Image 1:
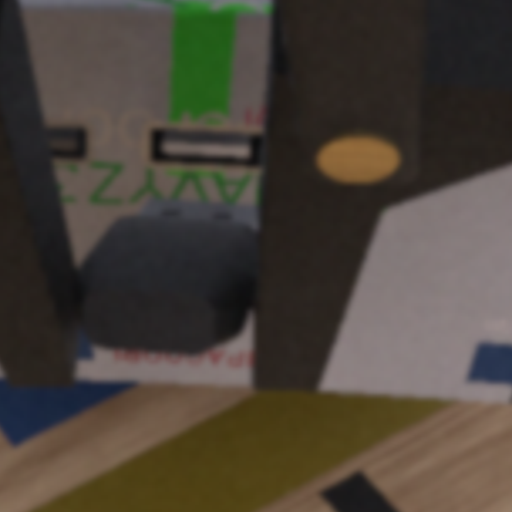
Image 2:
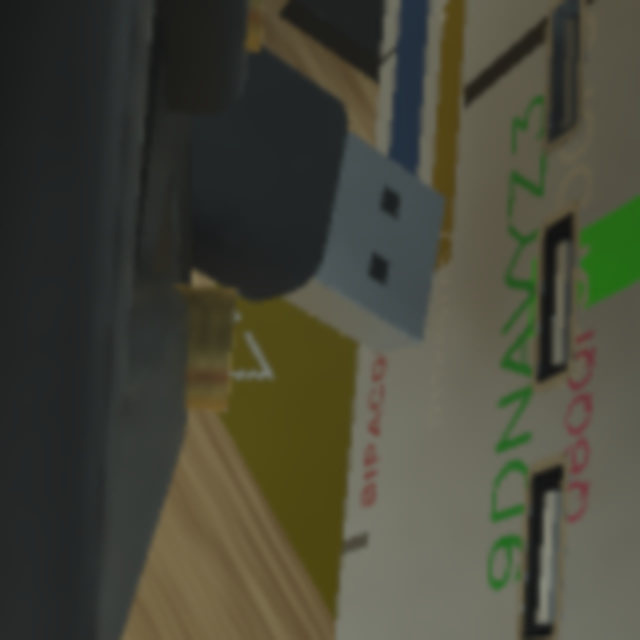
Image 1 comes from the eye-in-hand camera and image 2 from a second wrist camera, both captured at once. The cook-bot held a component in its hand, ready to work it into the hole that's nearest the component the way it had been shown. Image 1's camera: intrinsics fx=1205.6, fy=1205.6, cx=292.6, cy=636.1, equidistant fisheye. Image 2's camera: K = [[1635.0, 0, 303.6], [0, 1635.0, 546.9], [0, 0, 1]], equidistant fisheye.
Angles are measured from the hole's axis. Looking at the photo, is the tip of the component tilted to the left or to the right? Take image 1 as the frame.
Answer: To the right.
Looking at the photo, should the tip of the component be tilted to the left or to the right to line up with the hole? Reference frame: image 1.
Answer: To the left.
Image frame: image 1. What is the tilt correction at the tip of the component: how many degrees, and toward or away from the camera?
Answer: 25° toward the camera
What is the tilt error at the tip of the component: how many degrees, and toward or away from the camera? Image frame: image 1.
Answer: 25° away from the camera
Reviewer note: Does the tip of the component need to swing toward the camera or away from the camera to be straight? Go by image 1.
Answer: The tip needs to swing 25° toward the camera.
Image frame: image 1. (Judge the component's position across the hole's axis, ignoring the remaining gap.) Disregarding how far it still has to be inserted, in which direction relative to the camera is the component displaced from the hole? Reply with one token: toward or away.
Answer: away
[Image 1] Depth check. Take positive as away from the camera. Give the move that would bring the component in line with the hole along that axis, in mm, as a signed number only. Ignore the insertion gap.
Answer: -1.2
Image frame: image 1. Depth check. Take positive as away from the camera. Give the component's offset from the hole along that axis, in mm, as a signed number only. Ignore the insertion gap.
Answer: +1.2
